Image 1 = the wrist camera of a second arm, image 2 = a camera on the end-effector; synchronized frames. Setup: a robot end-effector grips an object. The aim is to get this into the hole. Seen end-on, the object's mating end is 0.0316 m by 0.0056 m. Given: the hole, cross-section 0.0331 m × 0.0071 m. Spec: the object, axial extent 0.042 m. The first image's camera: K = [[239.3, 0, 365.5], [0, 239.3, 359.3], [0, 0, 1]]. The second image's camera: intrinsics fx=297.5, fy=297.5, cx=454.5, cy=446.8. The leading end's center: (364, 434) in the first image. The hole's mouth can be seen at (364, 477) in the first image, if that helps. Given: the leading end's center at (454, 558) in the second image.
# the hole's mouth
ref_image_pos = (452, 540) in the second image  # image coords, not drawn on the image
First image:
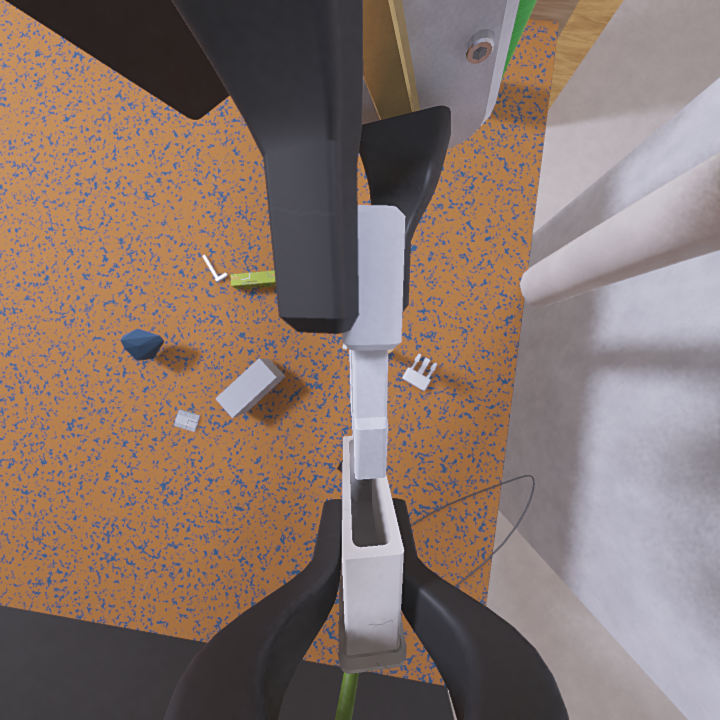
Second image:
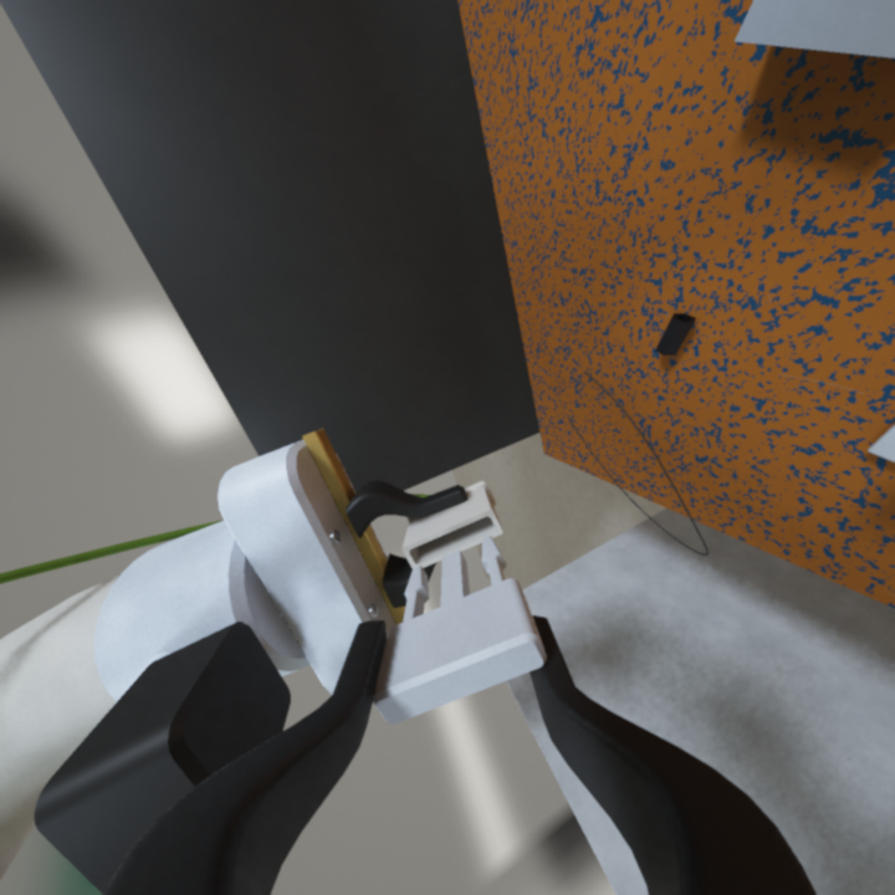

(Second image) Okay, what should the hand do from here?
Shift the object 1 mm to the left. Then guide it straight in.

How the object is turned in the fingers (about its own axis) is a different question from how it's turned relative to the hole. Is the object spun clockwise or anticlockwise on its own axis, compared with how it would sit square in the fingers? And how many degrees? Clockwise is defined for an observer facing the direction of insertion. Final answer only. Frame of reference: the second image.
24° anticlockwise
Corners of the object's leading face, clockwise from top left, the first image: (350, 407), (369, 406), (386, 477), (355, 479)
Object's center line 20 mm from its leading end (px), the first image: (363, 350)
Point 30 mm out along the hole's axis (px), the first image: (364, 358)
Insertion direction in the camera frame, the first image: [0.00, 0.97, 0.26]
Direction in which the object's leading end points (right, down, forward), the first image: [0.01, 0.97, 0.26]
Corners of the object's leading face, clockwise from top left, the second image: (412, 568), (490, 534), (497, 548), (419, 581)
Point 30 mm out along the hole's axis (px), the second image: (453, 599)
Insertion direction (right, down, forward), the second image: [-0.02, -0.22, 0.97]
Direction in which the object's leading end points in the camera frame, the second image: [-0.02, -0.22, 0.98]
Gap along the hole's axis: 12 mm
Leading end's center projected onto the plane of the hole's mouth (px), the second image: (453, 540)
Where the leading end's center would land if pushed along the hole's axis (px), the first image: (364, 475)
